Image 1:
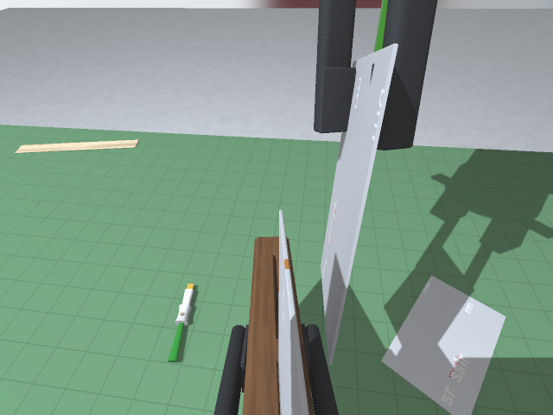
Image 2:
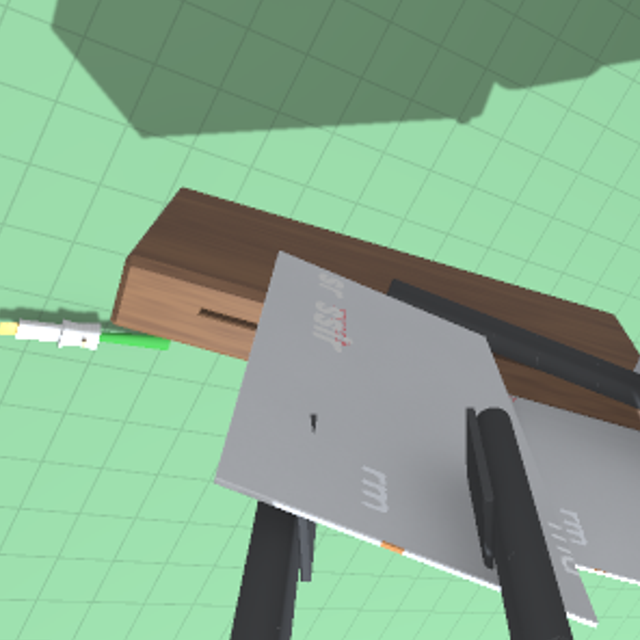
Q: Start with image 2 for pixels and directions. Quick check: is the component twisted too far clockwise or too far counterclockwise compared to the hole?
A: clockwise
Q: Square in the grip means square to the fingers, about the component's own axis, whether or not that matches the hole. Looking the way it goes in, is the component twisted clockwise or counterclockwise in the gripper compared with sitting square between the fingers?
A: It's twisted clockwise in the gripper.
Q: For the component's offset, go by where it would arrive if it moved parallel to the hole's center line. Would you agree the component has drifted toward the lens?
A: Yes
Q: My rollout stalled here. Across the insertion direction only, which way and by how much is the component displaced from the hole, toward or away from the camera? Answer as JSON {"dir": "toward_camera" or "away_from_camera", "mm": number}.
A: {"dir": "toward_camera", "mm": 14}
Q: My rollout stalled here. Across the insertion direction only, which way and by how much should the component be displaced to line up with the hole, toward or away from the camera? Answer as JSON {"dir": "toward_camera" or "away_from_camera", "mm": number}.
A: {"dir": "away_from_camera", "mm": 14}
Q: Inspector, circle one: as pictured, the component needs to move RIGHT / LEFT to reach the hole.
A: Left
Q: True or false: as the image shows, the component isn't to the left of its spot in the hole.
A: True
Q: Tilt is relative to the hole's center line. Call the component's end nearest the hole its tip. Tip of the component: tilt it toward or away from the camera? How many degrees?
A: Toward, 4°
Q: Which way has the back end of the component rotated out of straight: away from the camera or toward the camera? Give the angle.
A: Toward the camera, 4°
